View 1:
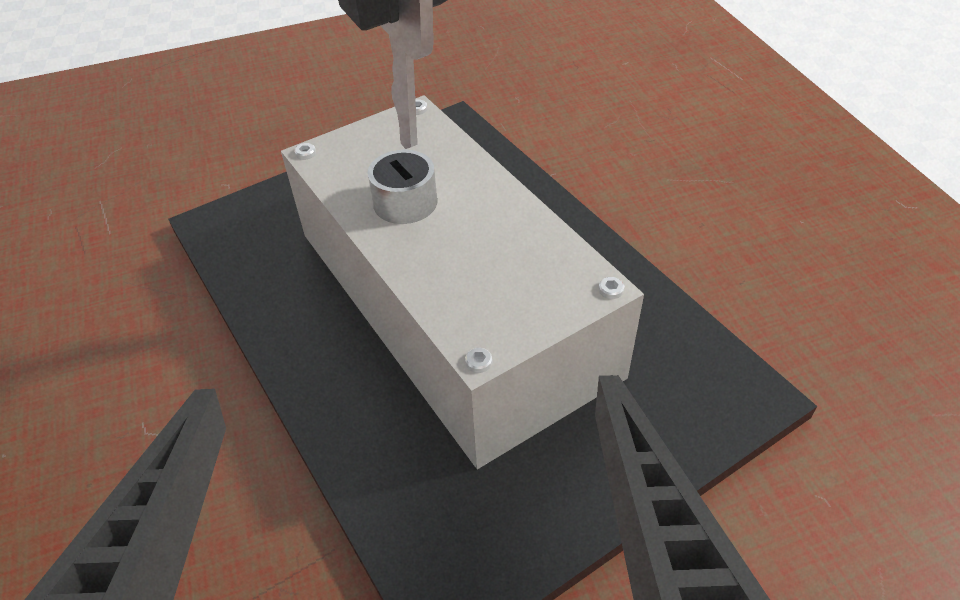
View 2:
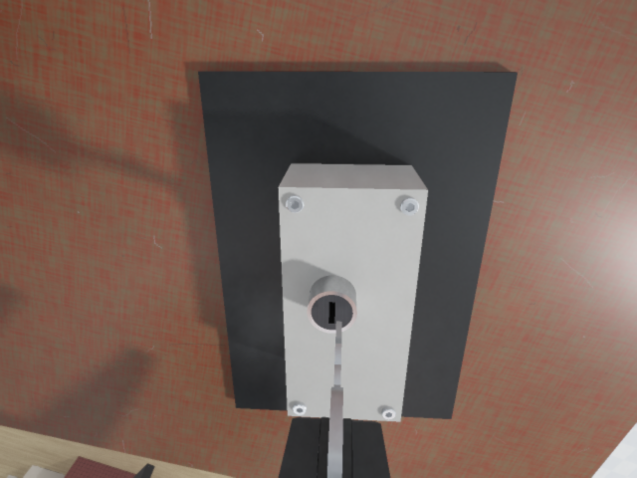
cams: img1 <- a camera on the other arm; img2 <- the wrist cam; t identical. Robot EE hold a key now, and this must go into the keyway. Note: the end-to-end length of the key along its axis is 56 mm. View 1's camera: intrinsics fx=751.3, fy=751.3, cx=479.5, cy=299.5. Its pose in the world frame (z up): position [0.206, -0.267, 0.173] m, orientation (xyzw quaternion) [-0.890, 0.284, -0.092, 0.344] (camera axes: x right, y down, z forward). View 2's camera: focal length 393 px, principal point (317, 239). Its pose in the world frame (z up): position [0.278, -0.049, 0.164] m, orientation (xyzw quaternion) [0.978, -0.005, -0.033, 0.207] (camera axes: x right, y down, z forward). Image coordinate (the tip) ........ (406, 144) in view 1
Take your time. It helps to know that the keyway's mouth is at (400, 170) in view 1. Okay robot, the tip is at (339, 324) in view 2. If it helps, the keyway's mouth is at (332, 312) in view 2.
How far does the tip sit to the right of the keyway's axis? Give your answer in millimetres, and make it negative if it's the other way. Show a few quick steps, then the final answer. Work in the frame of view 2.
Tip at (339, 324), keyway at (332, 312)
Gap along the axis ≈ 6.7 mm
Pushed straight in, it lands at (339, 312)
Its miss has a component of 7.3 px right
Scale that way ≈ 2.91 px/mm
Offset = 7.3 / 2.91 = 2.5 mm
Final answer: 2.5
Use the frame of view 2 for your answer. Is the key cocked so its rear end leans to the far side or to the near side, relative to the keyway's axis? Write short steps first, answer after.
Tip at (339, 324)
30 mm back along its center line: (336, 403)
If it were straight, that would be at (337, 393)
The difference has a component of 10.7 px to the far side
At about 2.88 px/mm, that's 10.7 / 2.88 = 3.7 mm
Its rear end leans asin(3.7 / 30) = 7° that way, so its tip points to the near side
Final answer: Far side
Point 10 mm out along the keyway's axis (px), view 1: (396, 138)
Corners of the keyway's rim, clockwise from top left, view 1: (389, 162), (396, 159), (413, 177), (405, 180)
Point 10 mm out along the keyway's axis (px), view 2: (331, 330)
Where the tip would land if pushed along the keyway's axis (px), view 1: (408, 166)
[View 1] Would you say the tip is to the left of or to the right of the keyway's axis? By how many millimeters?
Right, 2.2 mm
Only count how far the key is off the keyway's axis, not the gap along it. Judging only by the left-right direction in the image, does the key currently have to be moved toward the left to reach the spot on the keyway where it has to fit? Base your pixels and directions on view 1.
Yes
